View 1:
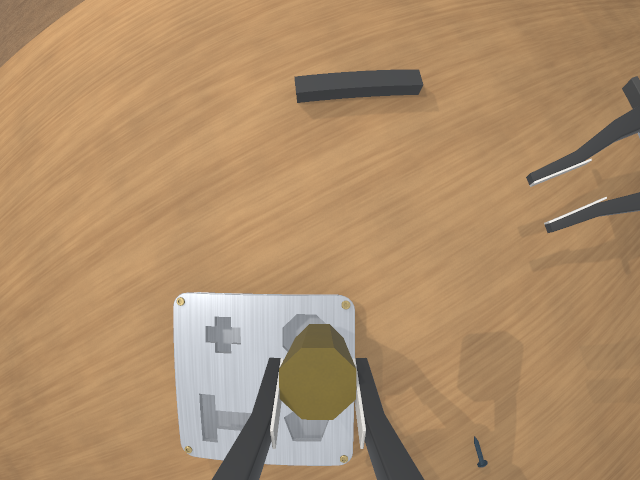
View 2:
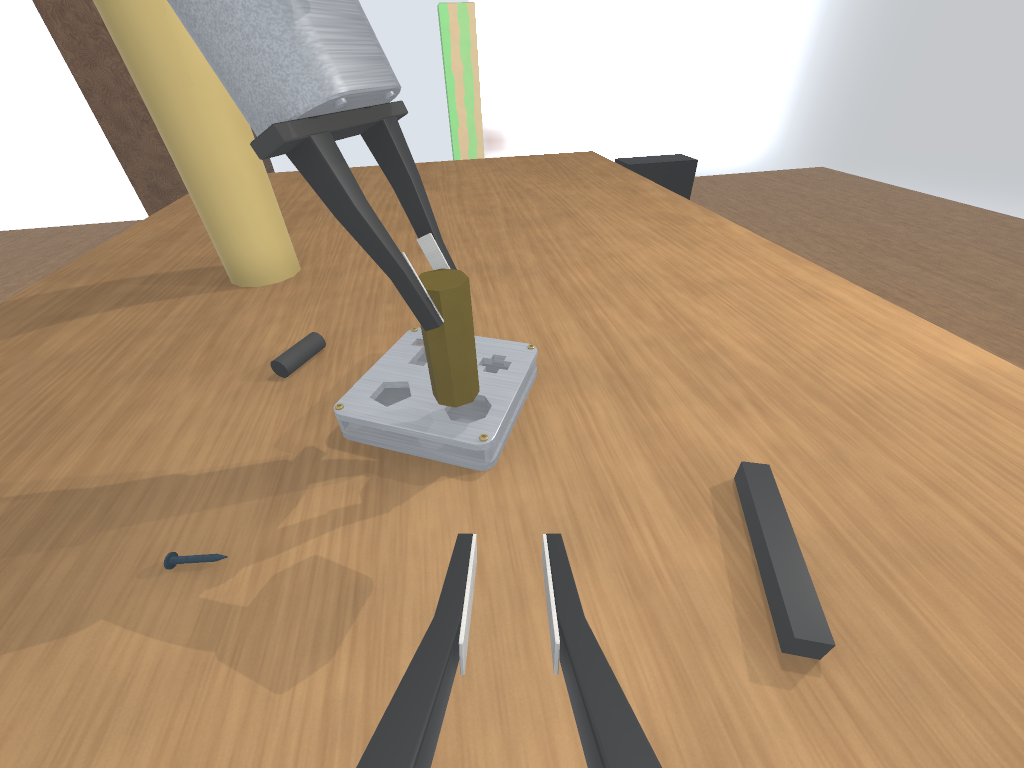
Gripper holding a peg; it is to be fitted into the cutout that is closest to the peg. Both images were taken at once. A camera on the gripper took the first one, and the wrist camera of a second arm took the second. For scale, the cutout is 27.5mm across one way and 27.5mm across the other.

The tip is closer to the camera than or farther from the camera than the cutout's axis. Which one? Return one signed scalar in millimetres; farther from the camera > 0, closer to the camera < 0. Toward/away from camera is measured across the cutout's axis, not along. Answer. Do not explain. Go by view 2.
-5.4
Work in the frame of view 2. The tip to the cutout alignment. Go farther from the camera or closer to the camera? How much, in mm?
farther, 5.4 mm
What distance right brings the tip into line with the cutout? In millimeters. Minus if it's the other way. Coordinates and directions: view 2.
5.9
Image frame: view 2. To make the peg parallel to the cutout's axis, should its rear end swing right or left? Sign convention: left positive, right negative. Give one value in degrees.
0
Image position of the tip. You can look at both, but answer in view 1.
(319, 347)
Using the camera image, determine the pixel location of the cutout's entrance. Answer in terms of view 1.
(306, 337)
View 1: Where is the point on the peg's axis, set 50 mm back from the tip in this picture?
(318, 370)
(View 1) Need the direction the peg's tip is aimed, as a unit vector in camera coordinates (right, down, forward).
[0.01, 0.13, 0.99]
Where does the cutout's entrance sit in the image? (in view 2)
(468, 407)
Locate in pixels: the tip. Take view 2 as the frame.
(456, 392)
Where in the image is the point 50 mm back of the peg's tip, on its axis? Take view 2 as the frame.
(446, 317)
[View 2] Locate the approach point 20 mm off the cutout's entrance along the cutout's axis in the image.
(465, 382)
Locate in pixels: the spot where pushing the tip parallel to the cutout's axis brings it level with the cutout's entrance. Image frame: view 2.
(459, 414)
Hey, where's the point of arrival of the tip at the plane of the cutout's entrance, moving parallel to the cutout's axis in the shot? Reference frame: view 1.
(319, 342)
